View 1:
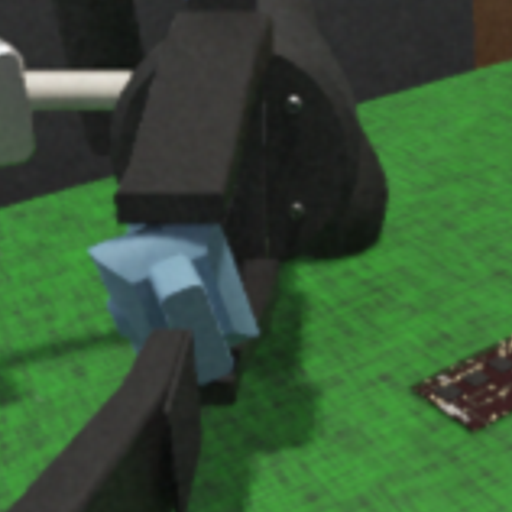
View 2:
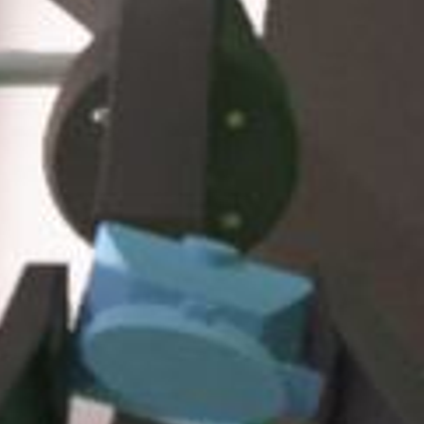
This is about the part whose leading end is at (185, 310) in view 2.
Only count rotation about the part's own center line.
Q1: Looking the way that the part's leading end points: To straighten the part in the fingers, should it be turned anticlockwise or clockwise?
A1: anticlockwise

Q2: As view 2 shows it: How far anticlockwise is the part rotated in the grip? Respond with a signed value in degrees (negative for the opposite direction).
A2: -16

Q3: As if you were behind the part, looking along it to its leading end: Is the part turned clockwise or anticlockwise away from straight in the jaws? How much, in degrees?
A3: clockwise, 16°

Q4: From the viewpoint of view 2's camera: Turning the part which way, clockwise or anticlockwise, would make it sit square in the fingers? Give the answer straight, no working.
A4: anticlockwise

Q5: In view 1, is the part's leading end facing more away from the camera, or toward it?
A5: toward
